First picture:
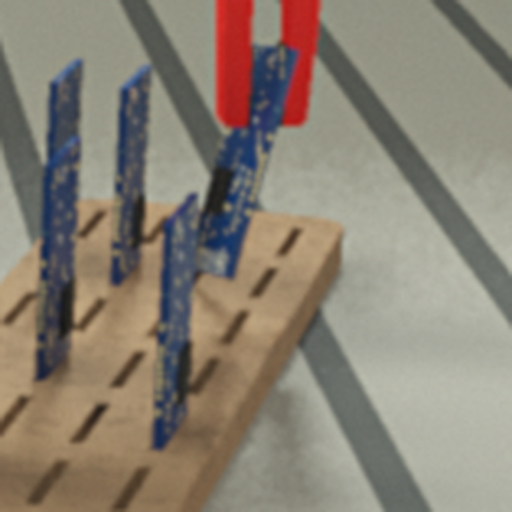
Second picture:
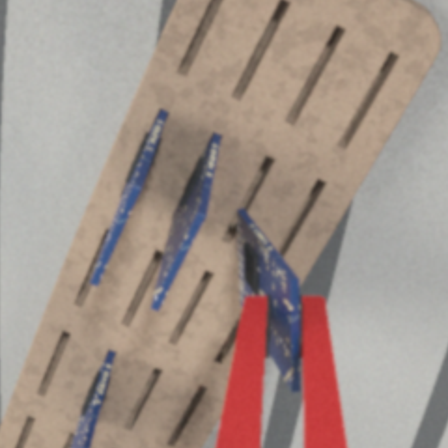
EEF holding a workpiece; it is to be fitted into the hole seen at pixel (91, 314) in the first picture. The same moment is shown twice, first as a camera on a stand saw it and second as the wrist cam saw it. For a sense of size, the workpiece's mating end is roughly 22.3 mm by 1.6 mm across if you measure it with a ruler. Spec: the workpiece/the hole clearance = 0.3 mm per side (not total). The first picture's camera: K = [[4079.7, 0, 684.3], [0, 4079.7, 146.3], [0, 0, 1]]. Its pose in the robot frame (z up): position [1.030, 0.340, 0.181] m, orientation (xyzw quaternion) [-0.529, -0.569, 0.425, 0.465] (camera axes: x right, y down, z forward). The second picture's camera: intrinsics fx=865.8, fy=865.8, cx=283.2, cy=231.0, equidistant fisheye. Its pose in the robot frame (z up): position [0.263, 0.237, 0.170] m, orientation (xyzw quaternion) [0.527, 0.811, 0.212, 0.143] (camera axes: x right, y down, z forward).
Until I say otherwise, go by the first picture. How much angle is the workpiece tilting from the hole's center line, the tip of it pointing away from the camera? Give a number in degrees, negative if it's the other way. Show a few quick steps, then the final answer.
If it were straight, the workpiece would be seen about 76° from end-on
It's seen about 90° from end-on
Its tail end leans 90 - 76 = 14° away from the camera, so its tip points toward the camera
=> -14

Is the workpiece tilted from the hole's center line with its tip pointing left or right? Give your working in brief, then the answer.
Tip at (208, 274)
30 mm back along its center line: (257, 104)
If it were straight, that would be at (218, 101)
The difference has a component of 40.1 px right
At about 5.93 px/mm, that's 40.1 / 5.93 = 6.8 mm
Its tail end leans asin(6.8 / 30) = 13° that way, so its tip points left
=> Left

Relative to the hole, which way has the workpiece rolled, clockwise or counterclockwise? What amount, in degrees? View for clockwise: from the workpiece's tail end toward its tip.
Counterclockwise, 26°

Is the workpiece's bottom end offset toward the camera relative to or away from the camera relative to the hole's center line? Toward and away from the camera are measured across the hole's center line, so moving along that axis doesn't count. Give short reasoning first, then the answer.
The first picture: tip at (208, 274), hole at (91, 314)
The second picture: tip at (241, 257), hole at (142, 289)
Let g be the gap along the axis, d the offset away from the first picture's camera, and s the offset to the right in the first picture
s ≈ 19.2 mm
In the first picture it looks 7.7 mm out along the axis: 0.97 g + 0.25 d = 7.7
In the second picture it looks -12.2 mm out along the axis: 0.57 g - 0.82 d - 0.01 s = -12.2
Solving: g = 3.5 mm, d = 17.1 mm
=> Away

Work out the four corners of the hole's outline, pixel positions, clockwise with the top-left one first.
(97, 297), (110, 298), (84, 332), (70, 330)

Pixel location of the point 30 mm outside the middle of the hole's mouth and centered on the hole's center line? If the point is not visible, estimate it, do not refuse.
(100, 137)

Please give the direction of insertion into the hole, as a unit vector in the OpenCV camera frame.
[-0.08, 0.98, 0.21]

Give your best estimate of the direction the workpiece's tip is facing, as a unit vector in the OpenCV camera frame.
[-0.27, 0.96, -0.07]

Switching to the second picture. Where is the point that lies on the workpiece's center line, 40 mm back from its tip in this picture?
(295, 337)

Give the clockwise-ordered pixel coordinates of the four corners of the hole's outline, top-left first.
(156, 249), (165, 252), (129, 327), (120, 323)

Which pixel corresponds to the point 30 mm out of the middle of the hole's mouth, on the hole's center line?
(120, 372)

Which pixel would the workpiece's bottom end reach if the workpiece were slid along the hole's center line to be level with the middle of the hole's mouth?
(242, 248)

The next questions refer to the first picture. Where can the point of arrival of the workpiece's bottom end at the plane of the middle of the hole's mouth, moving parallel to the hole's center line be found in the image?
(207, 294)

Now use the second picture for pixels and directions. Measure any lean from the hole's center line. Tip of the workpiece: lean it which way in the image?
Right
